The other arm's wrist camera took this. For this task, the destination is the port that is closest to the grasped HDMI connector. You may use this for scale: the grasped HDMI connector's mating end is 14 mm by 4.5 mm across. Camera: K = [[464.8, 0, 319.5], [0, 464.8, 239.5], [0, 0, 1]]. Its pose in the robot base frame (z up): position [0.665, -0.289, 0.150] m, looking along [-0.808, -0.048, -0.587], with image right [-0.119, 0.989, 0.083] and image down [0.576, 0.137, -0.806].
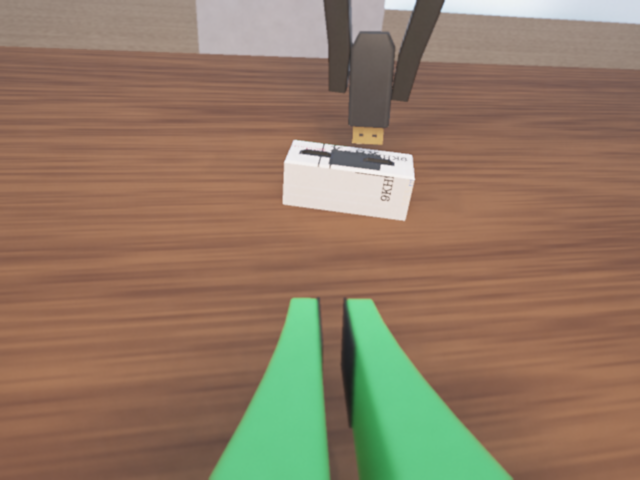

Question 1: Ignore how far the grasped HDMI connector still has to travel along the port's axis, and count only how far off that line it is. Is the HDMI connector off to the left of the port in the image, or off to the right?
It's off to the left.
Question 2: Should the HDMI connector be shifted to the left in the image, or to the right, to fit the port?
It should be shifted to the right.
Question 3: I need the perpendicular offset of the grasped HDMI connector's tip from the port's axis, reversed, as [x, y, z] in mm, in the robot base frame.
[0.2, 6.2, 0.0]
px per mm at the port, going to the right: 2.1
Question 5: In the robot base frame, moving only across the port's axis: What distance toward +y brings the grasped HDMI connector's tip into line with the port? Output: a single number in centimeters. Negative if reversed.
+0.62
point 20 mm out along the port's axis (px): (384, 121)
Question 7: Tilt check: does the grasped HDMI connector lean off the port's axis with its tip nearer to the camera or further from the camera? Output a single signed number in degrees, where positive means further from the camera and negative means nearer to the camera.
-2.1
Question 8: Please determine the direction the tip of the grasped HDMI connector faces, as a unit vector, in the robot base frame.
[0.04, 0.09, -1.00]
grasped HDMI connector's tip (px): (367, 142)
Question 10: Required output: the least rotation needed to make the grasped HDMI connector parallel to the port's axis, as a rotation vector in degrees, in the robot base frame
[-5, 2, 0]
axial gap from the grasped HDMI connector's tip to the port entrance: 0.89 cm
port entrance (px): (377, 161)
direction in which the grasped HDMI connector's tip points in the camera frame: [0.00, 0.84, 0.55]
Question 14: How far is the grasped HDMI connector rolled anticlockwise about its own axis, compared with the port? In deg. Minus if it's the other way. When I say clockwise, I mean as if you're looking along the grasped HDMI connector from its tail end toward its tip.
-2.8
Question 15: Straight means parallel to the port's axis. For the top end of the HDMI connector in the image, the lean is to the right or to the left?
left
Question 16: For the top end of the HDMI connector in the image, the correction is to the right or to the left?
right
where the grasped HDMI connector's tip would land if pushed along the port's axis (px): (365, 159)
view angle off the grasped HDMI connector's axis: 68.8°
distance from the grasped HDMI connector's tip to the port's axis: 0.62 cm
